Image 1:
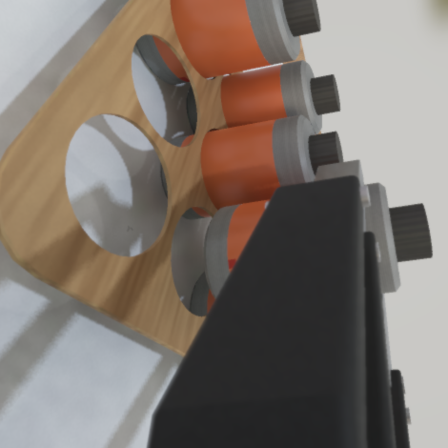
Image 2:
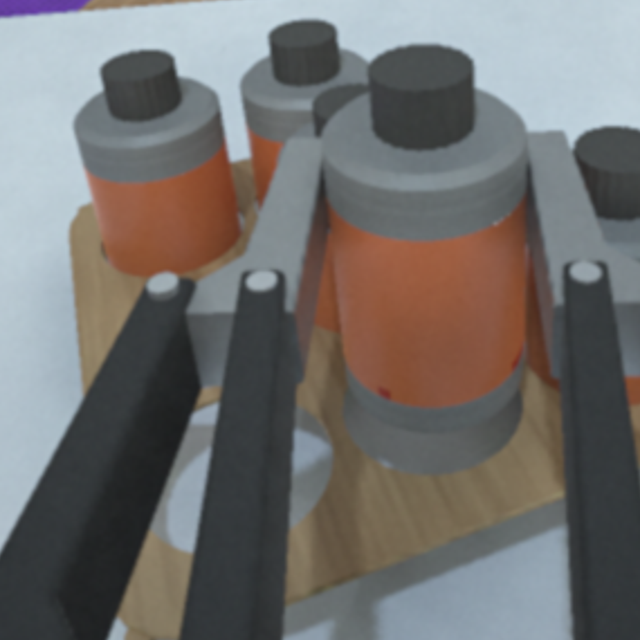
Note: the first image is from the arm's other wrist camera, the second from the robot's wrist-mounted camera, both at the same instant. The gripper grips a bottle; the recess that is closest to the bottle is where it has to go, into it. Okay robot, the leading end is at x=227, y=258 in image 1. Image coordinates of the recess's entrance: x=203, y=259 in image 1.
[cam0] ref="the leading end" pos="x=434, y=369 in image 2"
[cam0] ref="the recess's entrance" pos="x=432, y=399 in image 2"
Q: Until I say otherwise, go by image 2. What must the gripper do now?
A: It's lined up and straight, so slide it straight in.
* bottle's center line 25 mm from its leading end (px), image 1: x=291, y=249
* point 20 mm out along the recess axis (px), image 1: x=253, y=252
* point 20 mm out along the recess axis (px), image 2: x=429, y=332
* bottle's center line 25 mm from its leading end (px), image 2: x=430, y=281
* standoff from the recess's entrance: 9 mm
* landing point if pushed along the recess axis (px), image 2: x=436, y=400
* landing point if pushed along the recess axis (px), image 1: x=204, y=261
